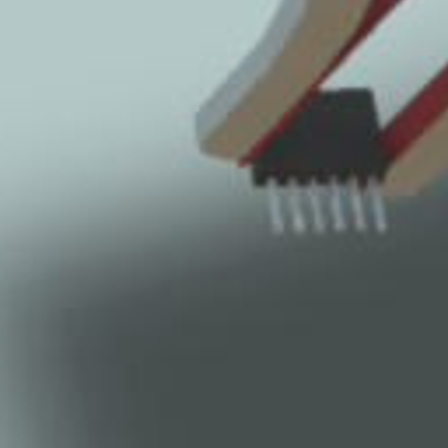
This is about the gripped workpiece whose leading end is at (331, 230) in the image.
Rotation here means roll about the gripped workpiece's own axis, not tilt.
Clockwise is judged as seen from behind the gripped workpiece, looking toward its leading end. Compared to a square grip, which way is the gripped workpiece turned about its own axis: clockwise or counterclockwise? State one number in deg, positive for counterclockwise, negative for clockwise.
-21
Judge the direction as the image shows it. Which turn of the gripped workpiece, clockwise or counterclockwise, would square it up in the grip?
clockwise
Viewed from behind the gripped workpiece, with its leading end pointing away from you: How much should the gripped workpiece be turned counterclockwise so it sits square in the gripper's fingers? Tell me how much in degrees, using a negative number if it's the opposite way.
21
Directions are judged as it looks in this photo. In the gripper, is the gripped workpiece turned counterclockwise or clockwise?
counterclockwise
